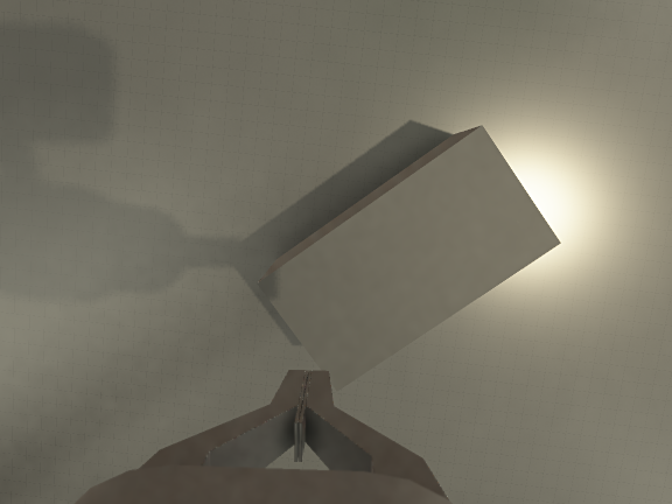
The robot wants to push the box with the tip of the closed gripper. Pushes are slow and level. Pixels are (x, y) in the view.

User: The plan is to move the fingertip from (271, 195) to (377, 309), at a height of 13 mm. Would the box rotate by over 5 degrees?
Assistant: Yes.
